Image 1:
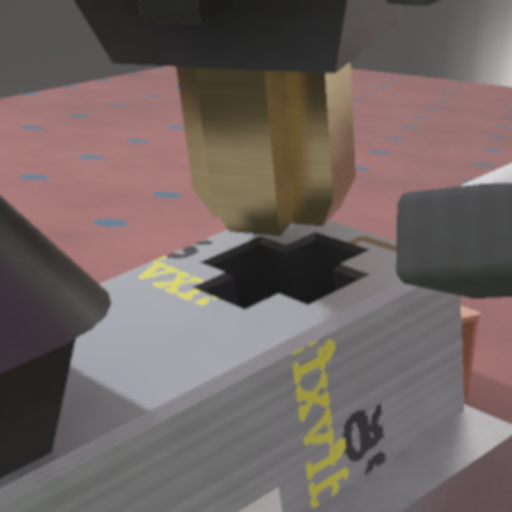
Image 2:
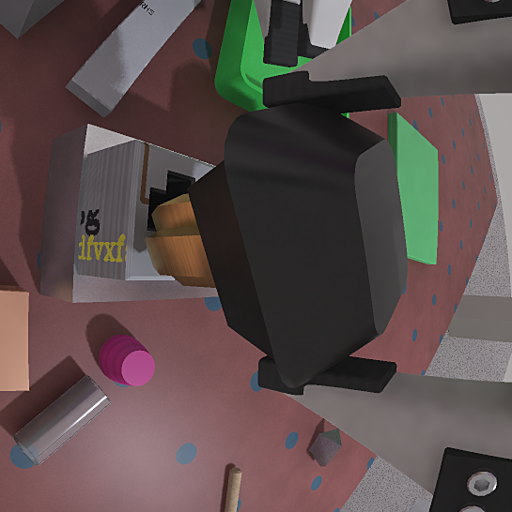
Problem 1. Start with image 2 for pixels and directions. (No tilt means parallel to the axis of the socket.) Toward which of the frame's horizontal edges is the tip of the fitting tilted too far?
Toward the bottom edge
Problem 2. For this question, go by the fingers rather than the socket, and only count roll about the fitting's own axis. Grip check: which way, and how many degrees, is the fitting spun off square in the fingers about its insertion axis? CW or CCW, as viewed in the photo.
CCW 22°
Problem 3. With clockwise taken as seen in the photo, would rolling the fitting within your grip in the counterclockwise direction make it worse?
Yes
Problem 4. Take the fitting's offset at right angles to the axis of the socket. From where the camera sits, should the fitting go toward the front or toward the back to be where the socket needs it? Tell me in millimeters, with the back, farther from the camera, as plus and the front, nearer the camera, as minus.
+8.5 mm
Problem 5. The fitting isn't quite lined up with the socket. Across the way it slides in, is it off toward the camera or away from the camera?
toward
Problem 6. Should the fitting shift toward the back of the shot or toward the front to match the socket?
Toward the back
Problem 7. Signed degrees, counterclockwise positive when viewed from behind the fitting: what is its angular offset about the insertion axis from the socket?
+27
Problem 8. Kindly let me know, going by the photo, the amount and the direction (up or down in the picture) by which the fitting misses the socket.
Down, 7.9 mm
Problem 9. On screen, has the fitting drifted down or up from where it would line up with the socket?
Down
